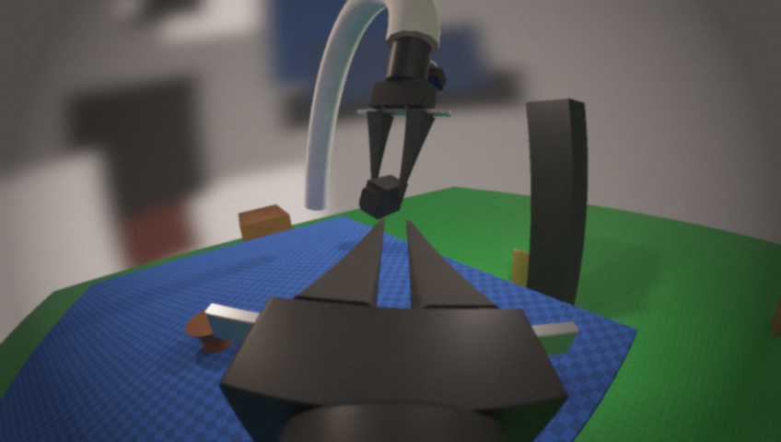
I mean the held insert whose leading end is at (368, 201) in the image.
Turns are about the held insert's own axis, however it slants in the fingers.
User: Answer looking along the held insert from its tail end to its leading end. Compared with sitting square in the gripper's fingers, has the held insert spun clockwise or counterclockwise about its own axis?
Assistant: counterclockwise
